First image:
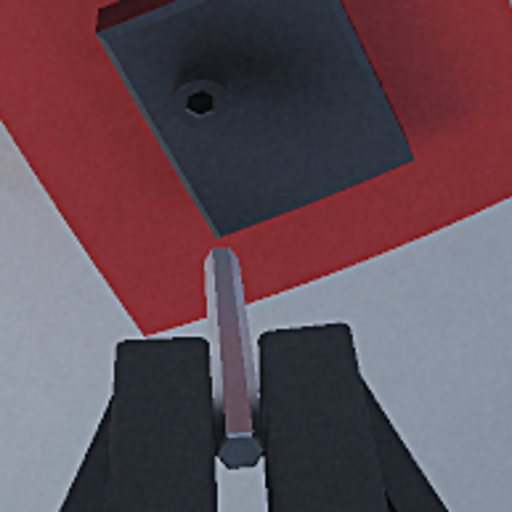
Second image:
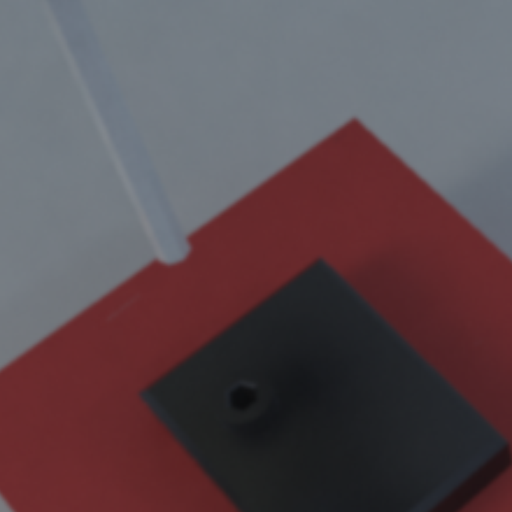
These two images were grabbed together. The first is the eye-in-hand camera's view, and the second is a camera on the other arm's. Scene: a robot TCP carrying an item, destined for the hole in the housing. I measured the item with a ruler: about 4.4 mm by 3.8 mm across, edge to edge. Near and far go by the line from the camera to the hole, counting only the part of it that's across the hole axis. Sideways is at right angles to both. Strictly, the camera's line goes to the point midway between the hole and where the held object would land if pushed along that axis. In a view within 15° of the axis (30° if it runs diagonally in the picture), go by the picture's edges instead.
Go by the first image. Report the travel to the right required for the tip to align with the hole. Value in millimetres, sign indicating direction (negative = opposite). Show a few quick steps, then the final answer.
Tip at (221, 260), hole at (201, 104)
Gap along the axis ≈ 42.0 mm
Pushed straight in, it lands at (210, 101)
Its miss has a component of 9.7 px to the right
Scale that way ≈ 6.05 px/mm
Offset = 9.7 / 6.05 = 1.6 mm
Answer: -1.6

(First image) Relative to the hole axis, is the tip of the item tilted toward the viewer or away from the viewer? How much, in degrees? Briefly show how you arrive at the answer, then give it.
If it were straight, the item would be seen about 41° from end-on
It's seen about 19° from end-on
Its rear end leans 41 - 19 = 22° toward the viewer, so its tip points away from the viewer
Answer: Away, 22°

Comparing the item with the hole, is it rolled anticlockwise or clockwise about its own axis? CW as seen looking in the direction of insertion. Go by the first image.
Clockwise
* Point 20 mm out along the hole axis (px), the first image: (204, 172)
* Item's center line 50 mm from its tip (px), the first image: (237, 424)
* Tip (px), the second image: (175, 255)
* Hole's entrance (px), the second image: (241, 396)
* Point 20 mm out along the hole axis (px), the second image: (208, 338)
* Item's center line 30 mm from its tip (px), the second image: (89, 65)
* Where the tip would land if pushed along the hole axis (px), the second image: (250, 390)
